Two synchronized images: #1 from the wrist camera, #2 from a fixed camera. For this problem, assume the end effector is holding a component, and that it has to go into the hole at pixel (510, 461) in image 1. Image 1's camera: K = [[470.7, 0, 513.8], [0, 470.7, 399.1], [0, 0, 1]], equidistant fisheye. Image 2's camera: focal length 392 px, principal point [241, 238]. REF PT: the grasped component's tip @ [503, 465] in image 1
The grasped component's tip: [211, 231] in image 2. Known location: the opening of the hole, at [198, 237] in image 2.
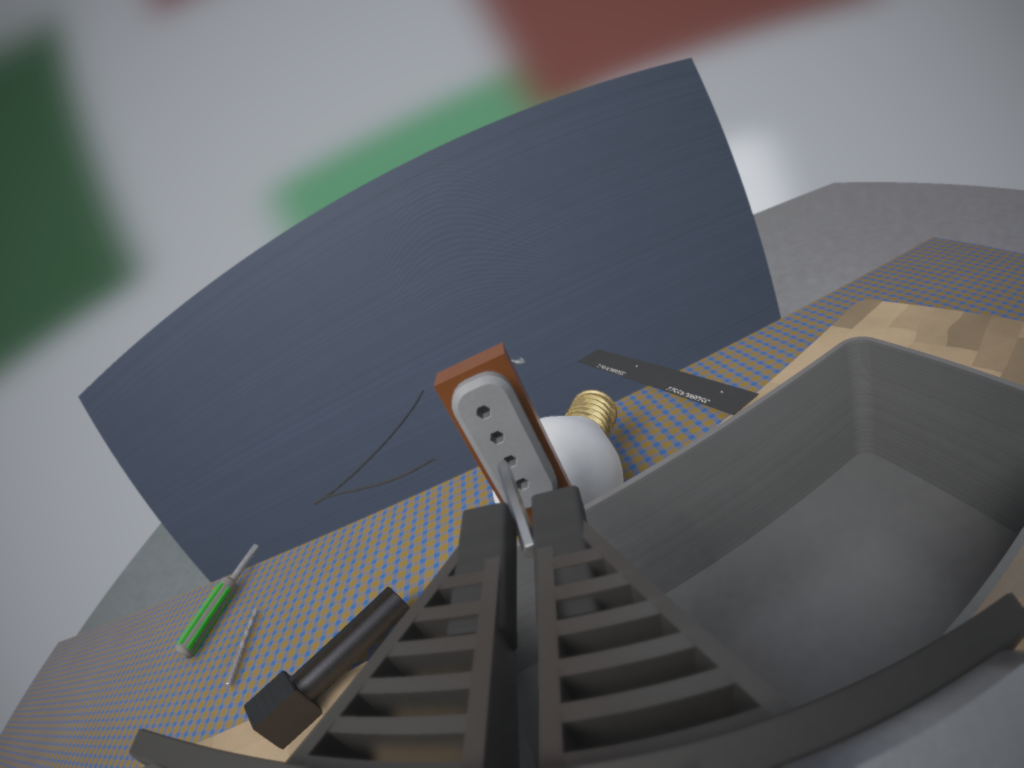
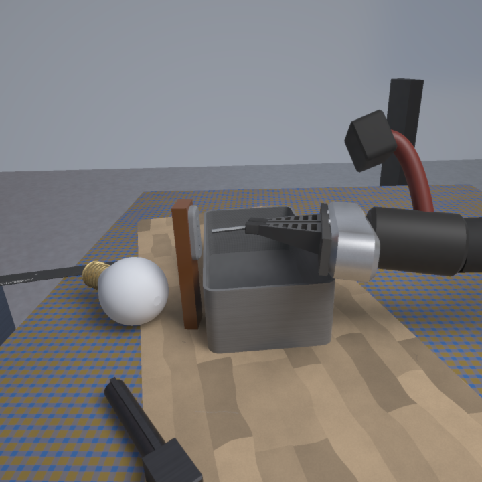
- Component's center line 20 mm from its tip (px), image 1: [514, 499]
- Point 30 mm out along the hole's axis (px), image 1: [518, 524]
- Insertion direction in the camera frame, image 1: [-0.07, -0.37, 0.93]
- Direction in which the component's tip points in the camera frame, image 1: [-0.15, -0.25, 0.96]
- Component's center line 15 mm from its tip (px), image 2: [230, 229]
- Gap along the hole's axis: 10 mm
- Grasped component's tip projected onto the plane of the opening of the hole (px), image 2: [198, 231]
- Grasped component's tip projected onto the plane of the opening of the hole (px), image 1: [501, 446]

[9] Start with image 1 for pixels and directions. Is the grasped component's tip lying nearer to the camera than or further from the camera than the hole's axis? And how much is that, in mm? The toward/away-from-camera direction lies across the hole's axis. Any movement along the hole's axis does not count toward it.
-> 5 mm nearer

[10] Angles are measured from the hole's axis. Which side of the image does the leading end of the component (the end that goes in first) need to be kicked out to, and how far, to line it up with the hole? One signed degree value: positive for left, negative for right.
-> -5°

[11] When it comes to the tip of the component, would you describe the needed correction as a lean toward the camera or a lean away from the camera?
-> Toward

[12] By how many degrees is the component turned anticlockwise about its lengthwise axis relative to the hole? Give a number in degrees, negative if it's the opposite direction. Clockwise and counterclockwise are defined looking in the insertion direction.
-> -8

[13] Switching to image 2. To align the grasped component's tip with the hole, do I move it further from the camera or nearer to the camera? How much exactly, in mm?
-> 2 mm further

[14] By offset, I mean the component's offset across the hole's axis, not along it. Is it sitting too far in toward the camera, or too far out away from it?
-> Too far in toward the camera
